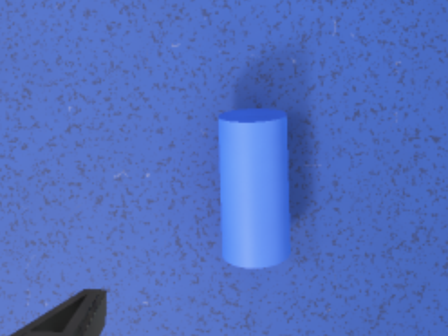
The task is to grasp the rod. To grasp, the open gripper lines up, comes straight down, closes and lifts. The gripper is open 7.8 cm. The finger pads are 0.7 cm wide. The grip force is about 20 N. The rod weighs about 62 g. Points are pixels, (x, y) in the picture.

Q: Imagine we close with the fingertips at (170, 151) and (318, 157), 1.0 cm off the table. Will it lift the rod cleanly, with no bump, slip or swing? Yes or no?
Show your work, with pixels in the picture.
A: Way in: clear.
The fingers overlap it by 2.5 cm from their tips.
Width at the pads: 3.5 cm
Once gripped, the pads press on it about 5° from head-on.
Weight: about 62 g
Center of mass: (254, 184), 1.3 cm horizontally from the middle of where it's gripped
The pads can hold that.
Answer: Yes
